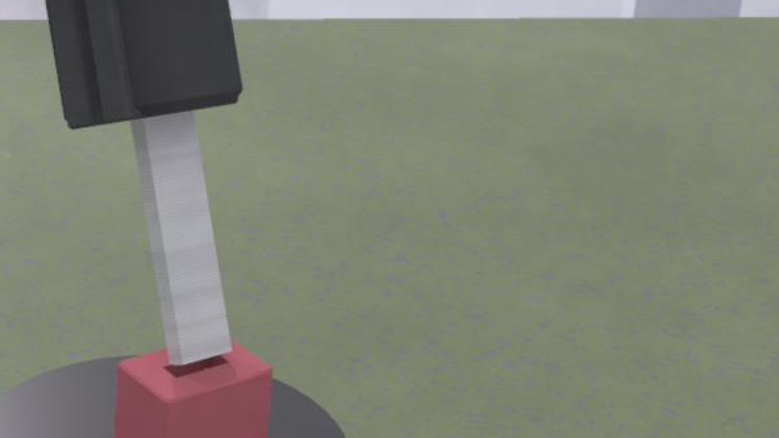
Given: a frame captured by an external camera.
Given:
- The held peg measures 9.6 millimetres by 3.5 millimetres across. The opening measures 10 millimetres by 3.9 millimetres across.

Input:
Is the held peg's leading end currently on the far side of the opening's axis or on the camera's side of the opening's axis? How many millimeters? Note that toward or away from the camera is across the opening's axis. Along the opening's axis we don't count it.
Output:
far side, 0.5 mm
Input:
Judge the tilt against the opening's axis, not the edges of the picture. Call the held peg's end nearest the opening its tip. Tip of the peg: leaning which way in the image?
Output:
Right
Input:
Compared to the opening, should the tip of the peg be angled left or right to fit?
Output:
Left.
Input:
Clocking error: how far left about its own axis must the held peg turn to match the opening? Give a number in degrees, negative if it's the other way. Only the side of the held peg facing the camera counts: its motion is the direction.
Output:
2
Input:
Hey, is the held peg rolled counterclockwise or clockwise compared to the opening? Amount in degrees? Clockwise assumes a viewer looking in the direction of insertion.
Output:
counterclockwise, 2 degrees
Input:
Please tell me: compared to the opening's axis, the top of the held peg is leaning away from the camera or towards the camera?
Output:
away
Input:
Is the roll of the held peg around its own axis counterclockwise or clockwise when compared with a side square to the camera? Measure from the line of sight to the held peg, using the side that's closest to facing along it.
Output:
counterclockwise
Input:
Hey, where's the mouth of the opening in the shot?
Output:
[196, 364]
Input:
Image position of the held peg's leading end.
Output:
[201, 357]
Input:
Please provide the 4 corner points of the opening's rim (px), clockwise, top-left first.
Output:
[162, 367], [214, 351], [229, 362], [176, 378]
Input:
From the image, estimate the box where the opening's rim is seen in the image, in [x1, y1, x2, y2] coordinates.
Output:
[162, 351, 229, 378]
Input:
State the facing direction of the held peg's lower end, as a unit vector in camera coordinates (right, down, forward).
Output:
[0.16, 0.99, 0.01]
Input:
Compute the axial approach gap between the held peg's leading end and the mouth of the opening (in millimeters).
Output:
1.0 mm
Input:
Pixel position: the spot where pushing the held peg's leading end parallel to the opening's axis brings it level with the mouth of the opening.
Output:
[200, 363]
